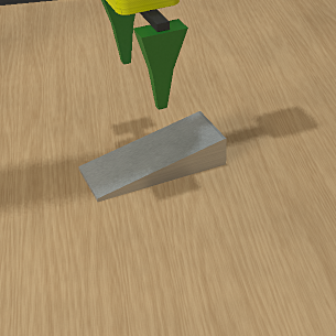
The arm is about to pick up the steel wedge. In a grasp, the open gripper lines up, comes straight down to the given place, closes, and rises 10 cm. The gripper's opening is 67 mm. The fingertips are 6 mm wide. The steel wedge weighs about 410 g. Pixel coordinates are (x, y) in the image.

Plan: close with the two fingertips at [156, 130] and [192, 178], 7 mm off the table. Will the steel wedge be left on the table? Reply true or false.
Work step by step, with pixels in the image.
Way in: clear.
The fingers overlap it by 10 mm from their tips.
Width at the pads: 41 mm
Once gripped, the pads press on it head-on.
Weight: about 410 g
Center of mass: [167, 153], 5 mm horizontally from the middle of where it's gripped
The pads can hold that.
Answer: false
